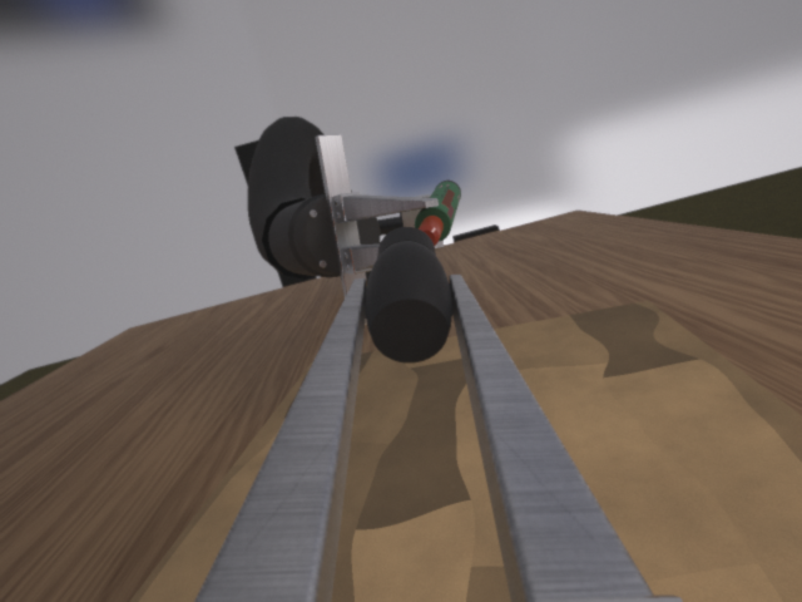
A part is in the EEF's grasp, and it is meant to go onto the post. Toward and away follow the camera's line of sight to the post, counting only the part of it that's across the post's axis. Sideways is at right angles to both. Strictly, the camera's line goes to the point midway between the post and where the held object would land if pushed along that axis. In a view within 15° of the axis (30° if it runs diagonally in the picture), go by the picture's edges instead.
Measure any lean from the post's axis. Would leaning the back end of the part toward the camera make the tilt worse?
No
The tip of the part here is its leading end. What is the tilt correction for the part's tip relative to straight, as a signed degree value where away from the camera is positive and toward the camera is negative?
+1.8°
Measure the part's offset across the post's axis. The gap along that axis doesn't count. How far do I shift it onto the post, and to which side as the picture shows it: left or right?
4.4 mm to the right
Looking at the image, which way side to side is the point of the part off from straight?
Left
